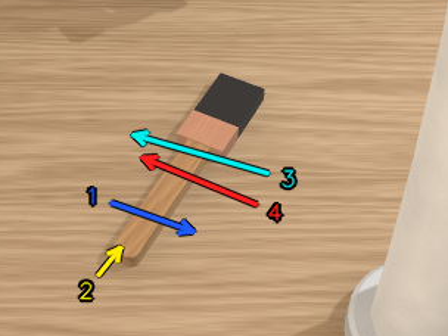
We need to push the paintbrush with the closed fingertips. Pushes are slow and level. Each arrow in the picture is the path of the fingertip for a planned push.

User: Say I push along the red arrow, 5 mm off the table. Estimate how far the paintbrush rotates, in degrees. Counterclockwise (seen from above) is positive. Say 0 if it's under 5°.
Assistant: -36
